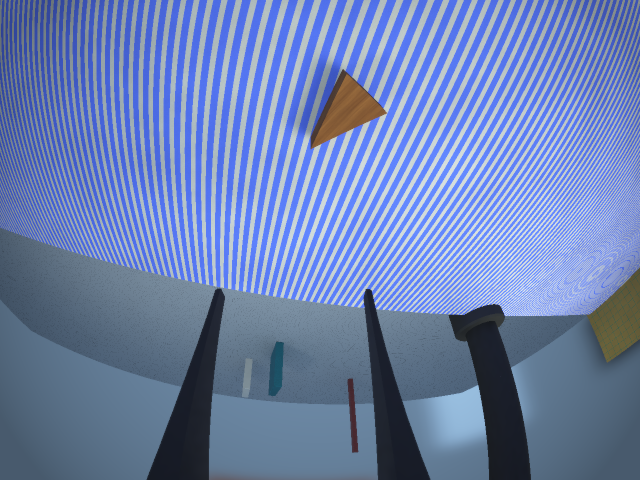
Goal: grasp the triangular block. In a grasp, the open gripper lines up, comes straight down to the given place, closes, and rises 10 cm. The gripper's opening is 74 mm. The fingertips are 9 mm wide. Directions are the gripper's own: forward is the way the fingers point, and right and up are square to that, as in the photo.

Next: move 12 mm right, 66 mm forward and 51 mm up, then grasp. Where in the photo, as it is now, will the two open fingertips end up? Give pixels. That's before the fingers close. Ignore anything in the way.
(250, 145) and (378, 145)

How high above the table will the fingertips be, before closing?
25 mm

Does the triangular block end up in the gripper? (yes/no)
no

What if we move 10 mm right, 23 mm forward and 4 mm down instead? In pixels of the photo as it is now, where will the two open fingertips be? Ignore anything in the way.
(249, 265) and (375, 264)

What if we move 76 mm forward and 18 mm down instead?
(250, 222) and (347, 222)

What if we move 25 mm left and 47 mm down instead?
(207, 329) and (315, 333)

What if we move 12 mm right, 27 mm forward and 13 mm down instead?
(255, 269) and (375, 268)
